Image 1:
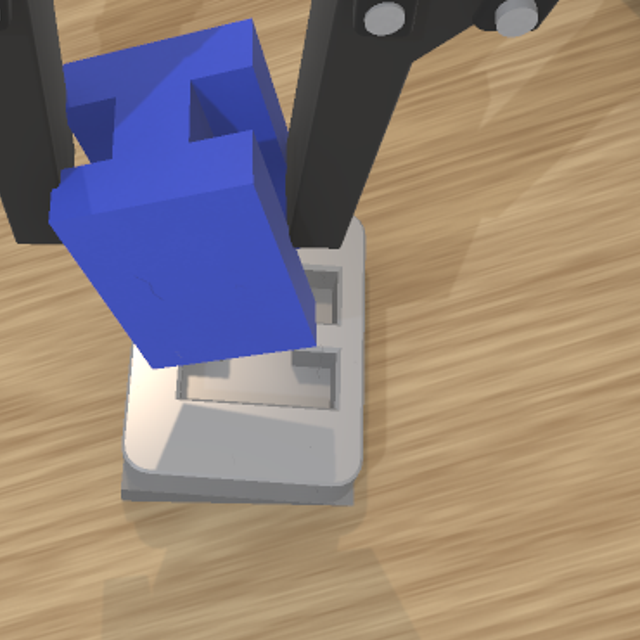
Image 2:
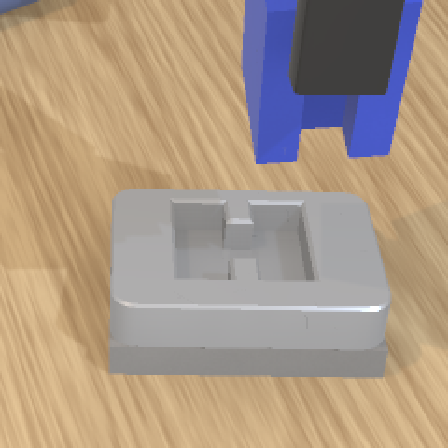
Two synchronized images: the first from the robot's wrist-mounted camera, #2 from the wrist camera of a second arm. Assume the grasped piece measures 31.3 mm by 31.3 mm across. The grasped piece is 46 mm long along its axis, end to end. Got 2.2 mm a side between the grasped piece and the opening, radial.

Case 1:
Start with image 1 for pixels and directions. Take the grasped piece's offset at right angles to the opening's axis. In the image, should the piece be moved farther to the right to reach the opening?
Yes
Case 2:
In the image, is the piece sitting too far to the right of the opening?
No
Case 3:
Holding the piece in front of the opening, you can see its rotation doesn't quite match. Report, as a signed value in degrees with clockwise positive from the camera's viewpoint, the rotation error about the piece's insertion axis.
-3 degrees
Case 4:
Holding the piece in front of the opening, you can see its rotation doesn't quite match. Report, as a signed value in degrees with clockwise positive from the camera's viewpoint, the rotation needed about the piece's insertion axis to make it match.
+3 degrees
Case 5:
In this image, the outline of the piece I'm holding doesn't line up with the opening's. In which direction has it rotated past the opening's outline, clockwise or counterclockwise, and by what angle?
Counterclockwise, 3°.
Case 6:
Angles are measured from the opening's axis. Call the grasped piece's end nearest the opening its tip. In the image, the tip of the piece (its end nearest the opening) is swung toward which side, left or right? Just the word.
right
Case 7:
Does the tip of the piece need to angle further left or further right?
Further left
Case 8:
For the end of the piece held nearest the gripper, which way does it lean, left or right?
left
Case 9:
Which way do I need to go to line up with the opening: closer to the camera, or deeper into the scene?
Deeper into the scene.
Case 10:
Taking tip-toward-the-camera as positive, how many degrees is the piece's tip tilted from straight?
2 degrees
